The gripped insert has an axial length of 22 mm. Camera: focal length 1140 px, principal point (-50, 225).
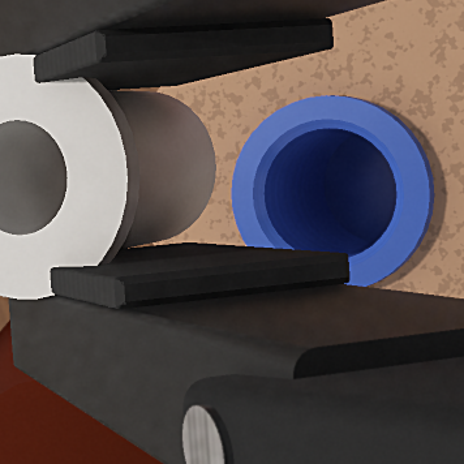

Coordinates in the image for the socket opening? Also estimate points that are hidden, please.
(325, 194)
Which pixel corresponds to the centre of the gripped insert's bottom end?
(144, 167)
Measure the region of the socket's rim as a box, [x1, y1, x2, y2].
[261, 128, 394, 260]
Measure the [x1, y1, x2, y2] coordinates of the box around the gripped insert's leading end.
[78, 91, 216, 242]
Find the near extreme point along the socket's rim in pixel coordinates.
(393, 186)
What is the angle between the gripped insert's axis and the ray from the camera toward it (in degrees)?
26
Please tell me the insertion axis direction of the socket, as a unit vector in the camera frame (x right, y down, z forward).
[0.59, -0.08, 0.81]
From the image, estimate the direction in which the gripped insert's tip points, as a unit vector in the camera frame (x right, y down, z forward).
[0.59, -0.08, 0.81]
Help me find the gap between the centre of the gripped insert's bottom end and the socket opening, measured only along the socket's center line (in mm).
60
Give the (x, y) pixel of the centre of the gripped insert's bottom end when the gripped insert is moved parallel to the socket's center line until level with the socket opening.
(343, 151)
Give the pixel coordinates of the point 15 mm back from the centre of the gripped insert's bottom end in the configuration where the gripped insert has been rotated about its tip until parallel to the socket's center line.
(63, 174)
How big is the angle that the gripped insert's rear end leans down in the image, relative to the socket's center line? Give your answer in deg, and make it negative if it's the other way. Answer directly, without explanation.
0
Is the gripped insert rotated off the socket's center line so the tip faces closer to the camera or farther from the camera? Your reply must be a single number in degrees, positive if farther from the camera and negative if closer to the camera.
0
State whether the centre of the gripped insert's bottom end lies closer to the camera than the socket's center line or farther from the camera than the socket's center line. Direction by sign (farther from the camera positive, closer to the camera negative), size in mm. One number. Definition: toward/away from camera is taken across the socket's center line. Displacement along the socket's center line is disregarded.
-3
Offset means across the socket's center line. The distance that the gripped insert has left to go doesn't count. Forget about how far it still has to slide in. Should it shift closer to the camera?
No
